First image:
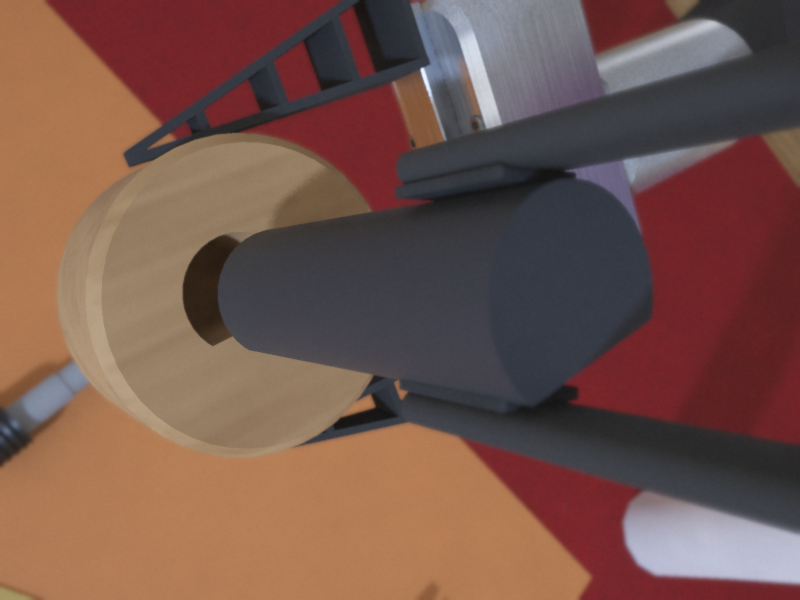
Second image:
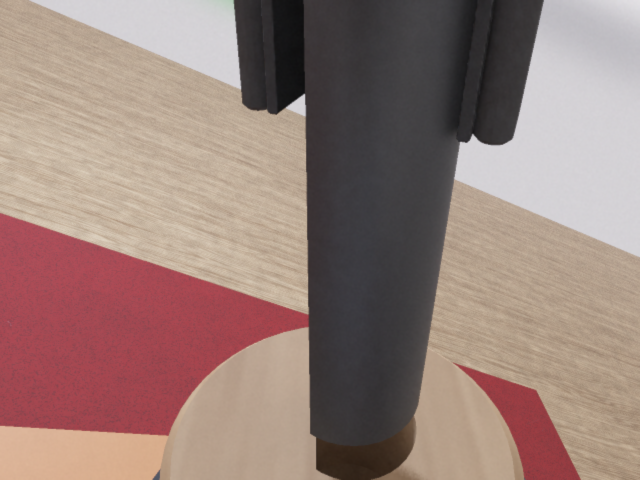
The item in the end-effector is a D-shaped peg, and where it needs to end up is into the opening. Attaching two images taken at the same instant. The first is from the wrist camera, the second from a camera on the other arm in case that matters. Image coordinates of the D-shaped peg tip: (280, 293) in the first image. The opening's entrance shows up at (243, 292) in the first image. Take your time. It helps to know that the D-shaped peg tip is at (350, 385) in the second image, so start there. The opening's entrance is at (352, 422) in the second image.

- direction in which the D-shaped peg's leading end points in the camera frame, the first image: [-0.56, -0.01, 0.83]
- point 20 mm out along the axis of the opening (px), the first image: (283, 293)
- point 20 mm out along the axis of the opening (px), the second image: (356, 351)
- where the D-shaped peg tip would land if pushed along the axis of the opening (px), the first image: (254, 293)
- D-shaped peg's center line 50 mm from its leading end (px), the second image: (362, 129)
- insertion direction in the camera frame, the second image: [0.00, 0.83, 0.55]

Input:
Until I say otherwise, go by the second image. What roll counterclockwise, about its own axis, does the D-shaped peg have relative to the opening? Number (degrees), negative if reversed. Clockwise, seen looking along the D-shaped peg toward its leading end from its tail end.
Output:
0

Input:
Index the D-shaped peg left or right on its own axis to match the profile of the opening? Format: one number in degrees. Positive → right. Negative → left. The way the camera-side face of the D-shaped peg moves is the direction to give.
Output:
0

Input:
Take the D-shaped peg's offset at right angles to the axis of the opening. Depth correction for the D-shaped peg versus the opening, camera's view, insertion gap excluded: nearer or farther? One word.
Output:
farther

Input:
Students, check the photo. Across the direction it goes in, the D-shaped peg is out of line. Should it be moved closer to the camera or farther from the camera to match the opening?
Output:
Farther
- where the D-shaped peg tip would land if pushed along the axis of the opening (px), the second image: (348, 431)
